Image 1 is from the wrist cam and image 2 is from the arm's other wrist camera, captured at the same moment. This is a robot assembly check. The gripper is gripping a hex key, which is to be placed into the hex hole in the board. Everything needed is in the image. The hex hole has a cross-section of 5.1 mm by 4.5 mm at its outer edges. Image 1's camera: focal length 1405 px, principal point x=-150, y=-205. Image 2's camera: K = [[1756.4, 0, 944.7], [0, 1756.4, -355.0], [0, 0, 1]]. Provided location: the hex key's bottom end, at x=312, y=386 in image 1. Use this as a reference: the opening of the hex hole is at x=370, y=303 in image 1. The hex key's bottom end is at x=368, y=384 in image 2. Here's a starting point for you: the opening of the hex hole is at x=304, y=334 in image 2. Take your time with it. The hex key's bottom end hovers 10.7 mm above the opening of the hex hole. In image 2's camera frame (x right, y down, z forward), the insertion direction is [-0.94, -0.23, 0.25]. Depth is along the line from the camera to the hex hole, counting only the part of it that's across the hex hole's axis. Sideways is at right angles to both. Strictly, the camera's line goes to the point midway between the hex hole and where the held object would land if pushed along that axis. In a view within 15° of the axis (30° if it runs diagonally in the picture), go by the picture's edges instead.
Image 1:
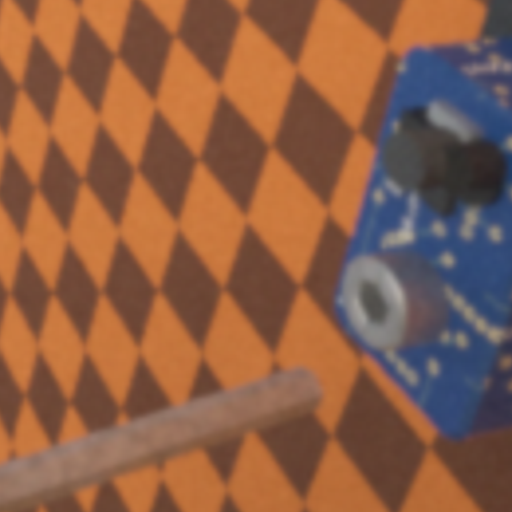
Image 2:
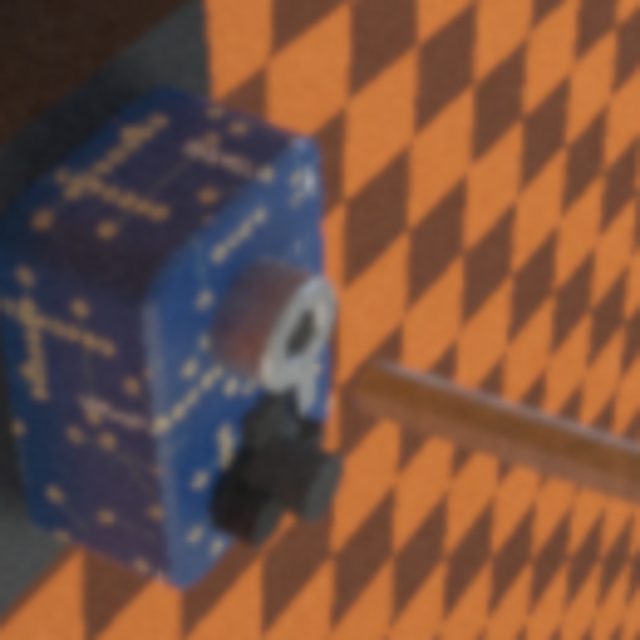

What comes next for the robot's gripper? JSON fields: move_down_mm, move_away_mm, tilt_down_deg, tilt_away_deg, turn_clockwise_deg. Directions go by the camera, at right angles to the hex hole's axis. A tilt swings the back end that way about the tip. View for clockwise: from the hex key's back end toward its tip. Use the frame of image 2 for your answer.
{"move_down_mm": -1.8, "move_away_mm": 6.7, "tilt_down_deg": 3, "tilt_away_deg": 7, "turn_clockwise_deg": -7}
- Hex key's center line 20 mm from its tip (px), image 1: x=146, y=441
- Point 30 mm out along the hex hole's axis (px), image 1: x=132, y=343
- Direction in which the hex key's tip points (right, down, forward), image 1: [0.93, -0.14, 0.33]
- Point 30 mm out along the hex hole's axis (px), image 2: x=604, y=453
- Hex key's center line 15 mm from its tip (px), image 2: x=521, y=435
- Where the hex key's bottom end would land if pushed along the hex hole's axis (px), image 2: x=260, y=342
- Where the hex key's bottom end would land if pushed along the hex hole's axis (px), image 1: x=394, y=370
